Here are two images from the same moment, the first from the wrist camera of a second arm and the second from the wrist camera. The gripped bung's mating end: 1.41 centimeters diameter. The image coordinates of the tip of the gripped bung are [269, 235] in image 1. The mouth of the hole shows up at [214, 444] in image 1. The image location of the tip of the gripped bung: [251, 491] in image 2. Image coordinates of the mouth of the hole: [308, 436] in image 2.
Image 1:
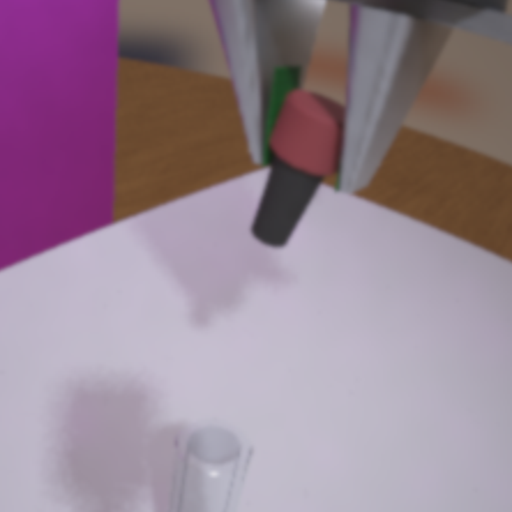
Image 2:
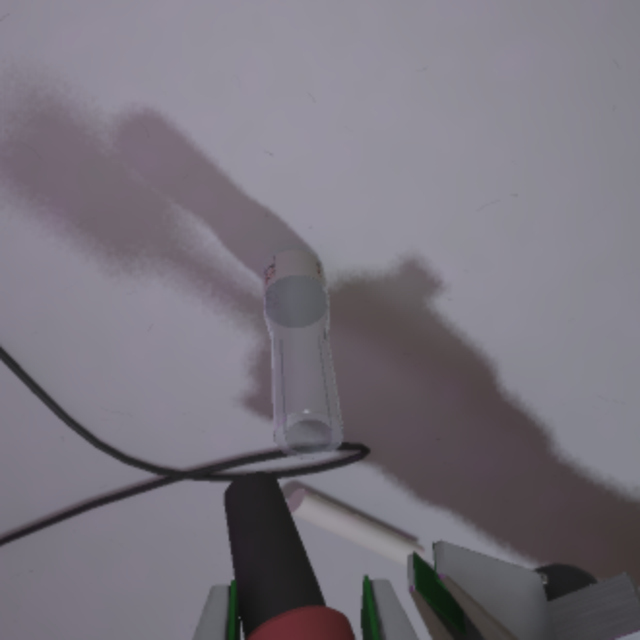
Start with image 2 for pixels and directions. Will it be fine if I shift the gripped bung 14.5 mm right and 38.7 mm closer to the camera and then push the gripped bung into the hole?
No. That move goes the wrong way. Tilt the gripped bung's tail end 14.5° left, pivoting on its tip. Shift the gripped bung 14.5 mm right and 38.7 mm farther from the camera. Then guide it straight in.
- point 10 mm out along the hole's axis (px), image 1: [219, 417]
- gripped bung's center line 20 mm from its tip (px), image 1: [295, 176]
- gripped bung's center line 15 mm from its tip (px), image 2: [271, 568]
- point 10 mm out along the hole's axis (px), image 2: [311, 466]
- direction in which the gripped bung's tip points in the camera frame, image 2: [-0.27, -0.42, 0.87]
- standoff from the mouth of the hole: 44.2 mm
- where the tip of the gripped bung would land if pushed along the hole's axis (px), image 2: [253, 339]
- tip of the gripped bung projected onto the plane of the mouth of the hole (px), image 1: [247, 358]
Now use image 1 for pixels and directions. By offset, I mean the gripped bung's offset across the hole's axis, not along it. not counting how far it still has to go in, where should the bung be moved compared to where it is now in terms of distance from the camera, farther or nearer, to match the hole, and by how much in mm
nearer, 41.0 mm
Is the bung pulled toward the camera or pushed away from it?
pushed
